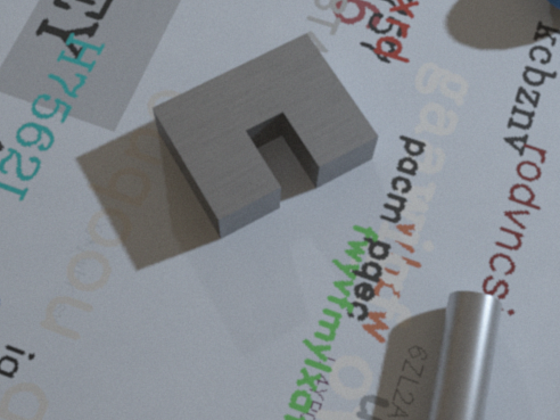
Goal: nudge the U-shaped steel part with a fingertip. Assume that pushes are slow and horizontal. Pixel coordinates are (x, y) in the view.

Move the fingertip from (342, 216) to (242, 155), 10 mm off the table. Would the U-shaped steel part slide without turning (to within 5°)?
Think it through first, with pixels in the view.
In the view, it goes mostly left.
The center of mass is at (262, 130).
The push's line passes below the center of mass.
Pushing left, below the center of mass, turns it clockwise.
Answer: No.
